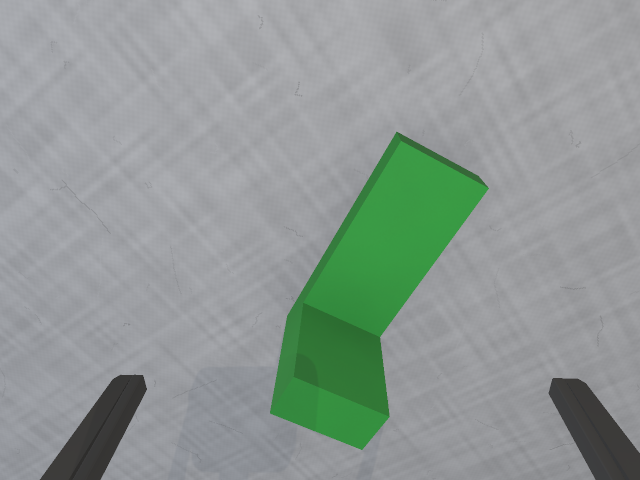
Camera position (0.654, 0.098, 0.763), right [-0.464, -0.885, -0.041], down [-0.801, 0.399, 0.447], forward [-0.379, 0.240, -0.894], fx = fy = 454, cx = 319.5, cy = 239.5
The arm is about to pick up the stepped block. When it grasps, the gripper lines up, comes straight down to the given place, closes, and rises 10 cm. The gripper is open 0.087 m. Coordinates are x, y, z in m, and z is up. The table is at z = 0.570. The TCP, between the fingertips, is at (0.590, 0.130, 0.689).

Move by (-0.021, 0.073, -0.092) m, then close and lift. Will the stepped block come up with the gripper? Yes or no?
No

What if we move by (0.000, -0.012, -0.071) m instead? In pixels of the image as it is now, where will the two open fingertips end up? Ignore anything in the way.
(250, 224) and (499, 222)

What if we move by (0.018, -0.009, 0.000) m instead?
(129, 307) and (572, 307)
